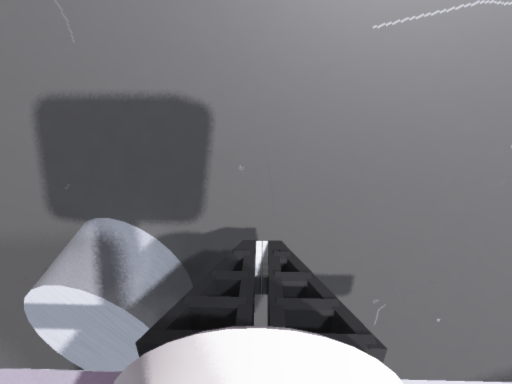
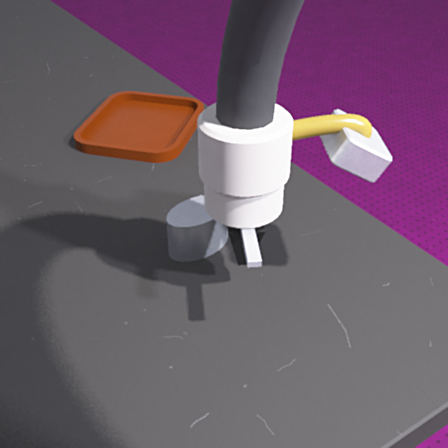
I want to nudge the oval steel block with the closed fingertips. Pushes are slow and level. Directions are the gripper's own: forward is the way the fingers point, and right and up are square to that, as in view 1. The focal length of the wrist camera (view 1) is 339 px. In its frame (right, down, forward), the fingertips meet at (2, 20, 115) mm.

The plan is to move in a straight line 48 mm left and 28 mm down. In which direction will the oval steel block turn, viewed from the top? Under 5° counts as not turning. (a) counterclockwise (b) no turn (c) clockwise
b

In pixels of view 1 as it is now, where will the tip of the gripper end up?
(136, 304)

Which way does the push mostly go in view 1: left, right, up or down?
left

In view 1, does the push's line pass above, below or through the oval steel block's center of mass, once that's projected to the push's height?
Through it
